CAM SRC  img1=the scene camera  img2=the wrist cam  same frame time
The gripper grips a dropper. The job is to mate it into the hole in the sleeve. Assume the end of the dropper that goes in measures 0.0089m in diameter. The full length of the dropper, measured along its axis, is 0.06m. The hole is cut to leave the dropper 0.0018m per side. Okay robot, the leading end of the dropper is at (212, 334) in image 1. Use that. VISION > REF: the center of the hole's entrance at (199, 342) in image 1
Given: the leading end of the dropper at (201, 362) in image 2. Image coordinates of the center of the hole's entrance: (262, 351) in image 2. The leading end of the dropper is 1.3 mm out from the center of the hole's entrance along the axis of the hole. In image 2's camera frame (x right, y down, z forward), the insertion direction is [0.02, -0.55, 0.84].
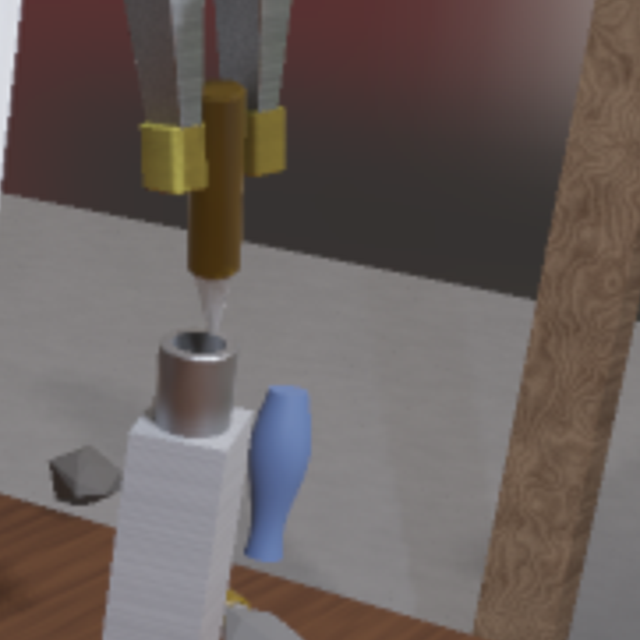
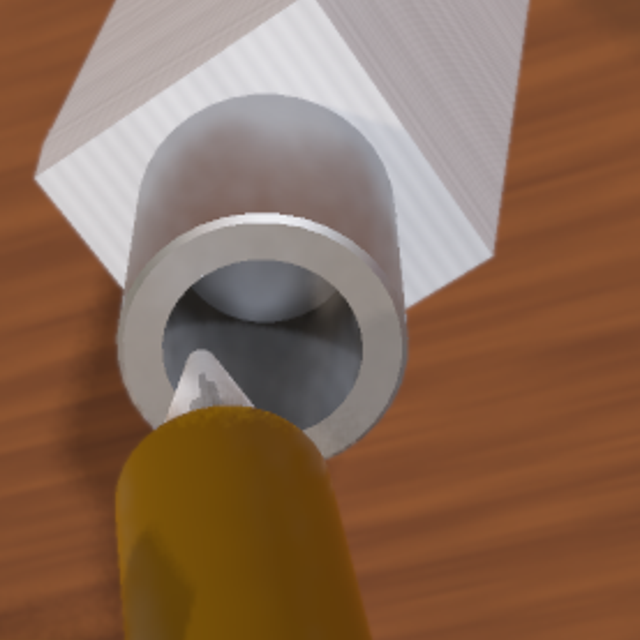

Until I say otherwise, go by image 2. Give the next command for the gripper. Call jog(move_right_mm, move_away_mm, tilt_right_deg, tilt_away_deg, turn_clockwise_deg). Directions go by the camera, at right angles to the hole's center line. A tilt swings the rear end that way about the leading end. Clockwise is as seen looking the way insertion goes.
jog(3.7, -0.3, -6, 2, 0)
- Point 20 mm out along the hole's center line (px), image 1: (206, 261)
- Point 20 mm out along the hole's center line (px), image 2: (258, 523)
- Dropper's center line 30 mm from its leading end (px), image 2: (245, 630)
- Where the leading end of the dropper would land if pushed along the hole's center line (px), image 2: (202, 352)
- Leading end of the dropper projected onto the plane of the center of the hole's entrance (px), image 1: (211, 339)
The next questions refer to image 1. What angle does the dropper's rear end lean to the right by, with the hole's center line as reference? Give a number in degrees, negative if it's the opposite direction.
-4
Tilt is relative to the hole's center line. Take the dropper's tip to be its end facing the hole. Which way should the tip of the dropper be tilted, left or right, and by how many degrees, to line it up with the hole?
Left, 4 degrees
